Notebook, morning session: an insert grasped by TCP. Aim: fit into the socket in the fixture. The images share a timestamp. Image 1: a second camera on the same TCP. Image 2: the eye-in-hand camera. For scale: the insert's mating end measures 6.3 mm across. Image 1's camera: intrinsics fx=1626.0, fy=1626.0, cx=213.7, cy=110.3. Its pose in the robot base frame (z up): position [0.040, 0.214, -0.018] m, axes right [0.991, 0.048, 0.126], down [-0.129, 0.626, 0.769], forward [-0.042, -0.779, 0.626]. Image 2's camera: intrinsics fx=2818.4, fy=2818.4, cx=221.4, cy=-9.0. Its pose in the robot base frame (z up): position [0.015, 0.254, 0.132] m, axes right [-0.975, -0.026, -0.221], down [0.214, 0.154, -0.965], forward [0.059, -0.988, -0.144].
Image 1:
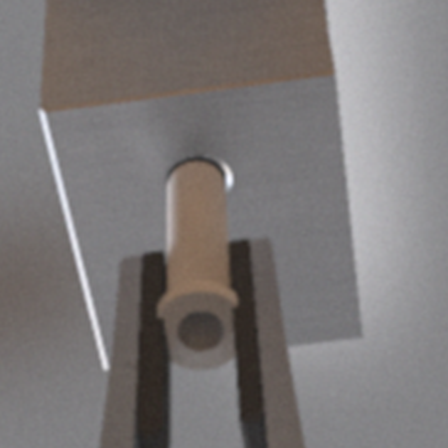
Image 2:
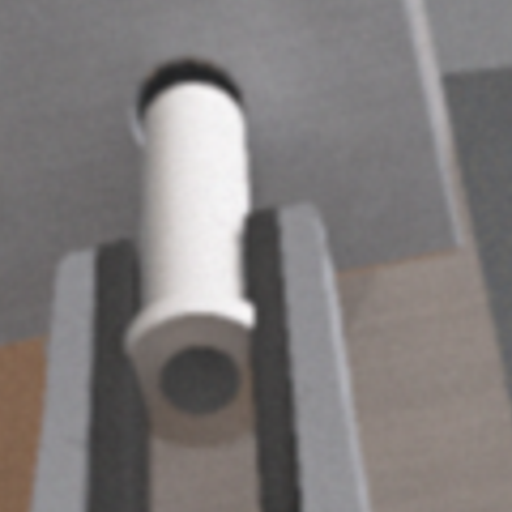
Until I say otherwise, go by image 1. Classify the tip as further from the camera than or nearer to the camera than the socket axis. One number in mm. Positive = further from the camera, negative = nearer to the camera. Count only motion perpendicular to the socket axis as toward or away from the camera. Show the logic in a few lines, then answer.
Tip at (196, 187), socket at (198, 181)
Gap along the axis ≈ 2.0 mm
Pushed straight in, it lands at (195, 175)
Its miss has a component of 5.6 px nearer to the camera
Scale that way ≈ 6.89 px/mm
Offset = 5.6 / 6.89 = 0.8 mm
So: -0.8
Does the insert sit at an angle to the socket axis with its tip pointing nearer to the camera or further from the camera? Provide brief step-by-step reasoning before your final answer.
If it were straight, the insert would be seen about 42° from end-on
It's seen about 26° from end-on
Its back end leans 42 - 26 = 16° nearer to the camera, so its tip points further from the camera
So: Further
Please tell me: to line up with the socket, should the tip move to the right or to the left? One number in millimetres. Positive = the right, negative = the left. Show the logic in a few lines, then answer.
Tip at (196, 187), socket at (198, 181)
Gap along the axis ≈ 2.0 mm
Pushed straight in, it lands at (195, 175)
Its miss has a component of 2.1 px to the left
Scale that way ≈ 9.15 px/mm
Offset = 2.1 / 9.15 = 0.2 mm
So: 0.2
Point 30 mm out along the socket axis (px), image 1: (211, 389)
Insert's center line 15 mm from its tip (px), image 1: (198, 254)
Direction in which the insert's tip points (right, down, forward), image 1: [-0.02, -0.40, 0.92]
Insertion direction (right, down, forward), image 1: [-0.05, -0.63, 0.78]
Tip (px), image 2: (192, 130)
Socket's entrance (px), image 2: (188, 112)
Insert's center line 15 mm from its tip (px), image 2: (196, 247)
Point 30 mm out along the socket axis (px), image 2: (166, 224)
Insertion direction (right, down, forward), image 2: [0.03, -0.15, 0.99]
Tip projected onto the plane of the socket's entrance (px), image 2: (193, 124)
